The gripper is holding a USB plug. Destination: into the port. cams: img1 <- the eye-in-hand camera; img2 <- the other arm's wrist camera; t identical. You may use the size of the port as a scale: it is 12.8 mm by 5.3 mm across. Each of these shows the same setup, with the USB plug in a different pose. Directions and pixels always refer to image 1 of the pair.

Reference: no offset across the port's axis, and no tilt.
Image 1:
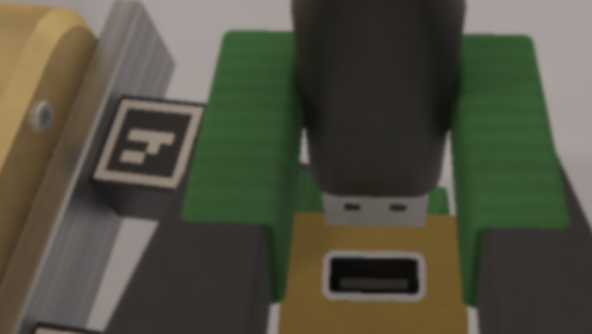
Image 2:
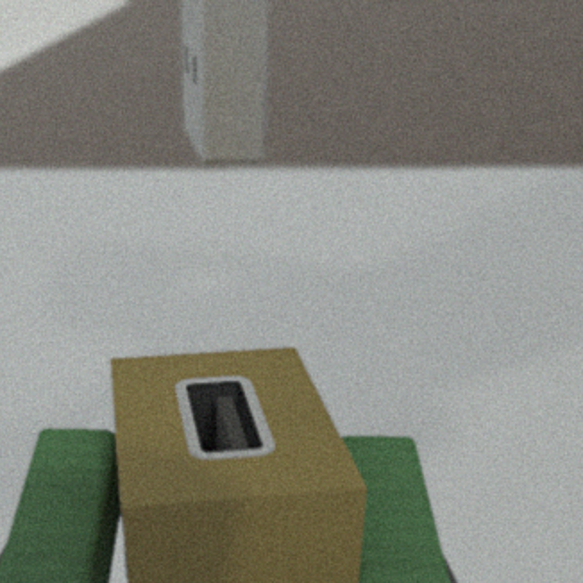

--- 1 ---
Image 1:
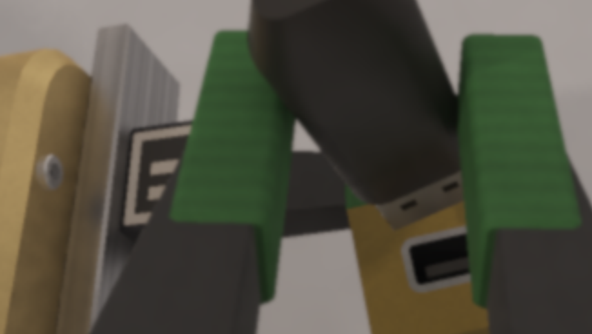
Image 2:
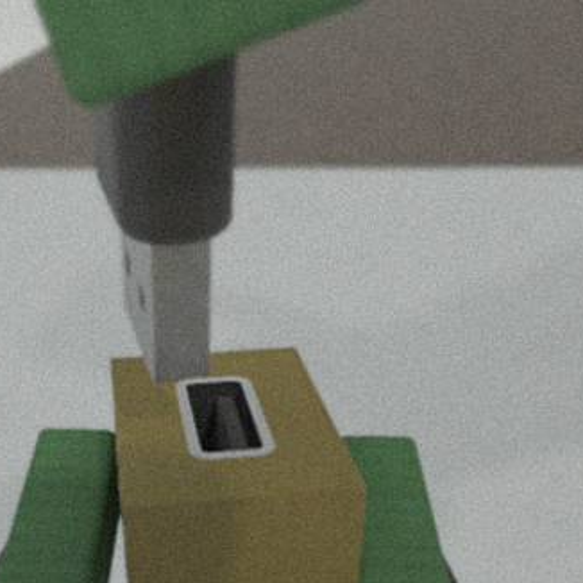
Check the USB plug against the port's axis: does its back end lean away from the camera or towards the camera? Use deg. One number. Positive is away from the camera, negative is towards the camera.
-1
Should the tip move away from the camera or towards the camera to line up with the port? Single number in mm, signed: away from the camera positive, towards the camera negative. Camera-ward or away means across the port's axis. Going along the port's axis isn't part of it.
-4.7
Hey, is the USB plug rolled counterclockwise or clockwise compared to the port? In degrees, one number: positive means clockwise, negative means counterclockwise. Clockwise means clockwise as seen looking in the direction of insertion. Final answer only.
-8
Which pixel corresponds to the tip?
(432, 196)
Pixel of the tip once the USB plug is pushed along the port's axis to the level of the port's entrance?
(436, 221)

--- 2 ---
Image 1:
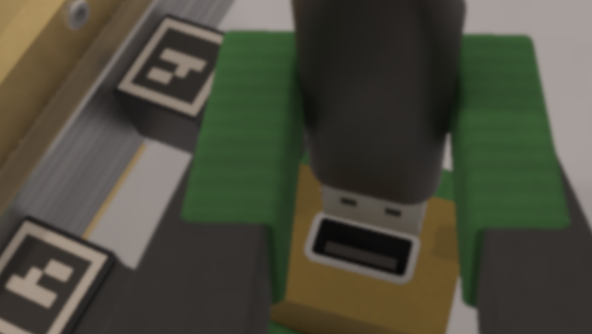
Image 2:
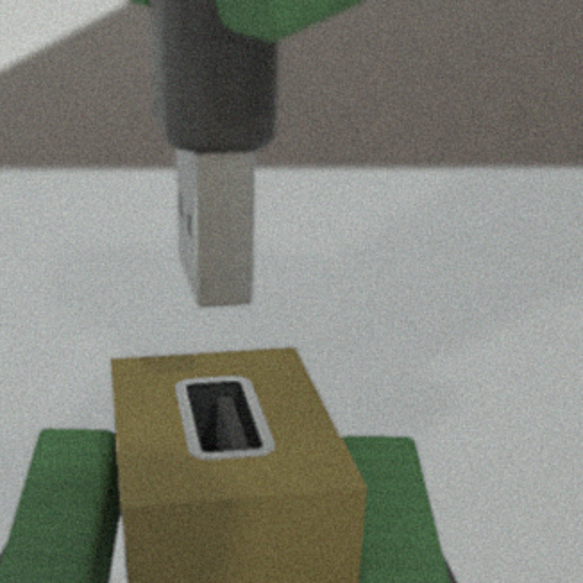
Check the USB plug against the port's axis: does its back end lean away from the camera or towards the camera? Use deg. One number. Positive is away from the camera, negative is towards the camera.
0
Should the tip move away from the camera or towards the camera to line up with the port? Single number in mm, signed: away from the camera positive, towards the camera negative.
-0.1
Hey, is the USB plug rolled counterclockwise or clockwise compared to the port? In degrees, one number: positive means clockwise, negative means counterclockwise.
-1
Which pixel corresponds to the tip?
(374, 209)
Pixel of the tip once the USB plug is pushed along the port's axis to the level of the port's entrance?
(374, 246)

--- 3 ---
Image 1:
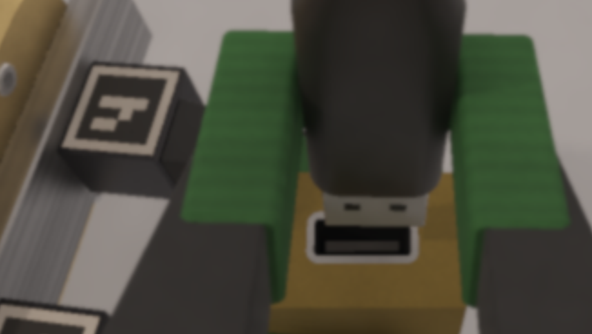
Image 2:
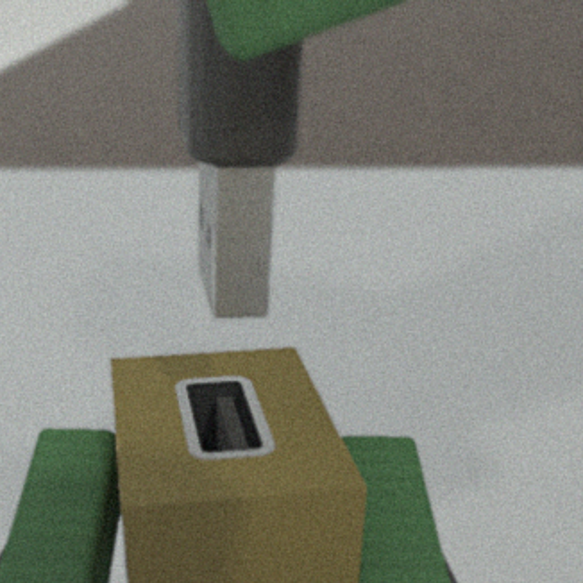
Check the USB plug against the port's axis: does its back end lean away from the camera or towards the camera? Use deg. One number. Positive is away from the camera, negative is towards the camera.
-1
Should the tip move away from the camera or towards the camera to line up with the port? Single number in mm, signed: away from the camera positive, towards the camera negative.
+1.0
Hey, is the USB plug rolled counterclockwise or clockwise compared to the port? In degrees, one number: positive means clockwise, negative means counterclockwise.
+1
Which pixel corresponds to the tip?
(375, 209)
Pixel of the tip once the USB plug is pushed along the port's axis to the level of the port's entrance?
(374, 244)
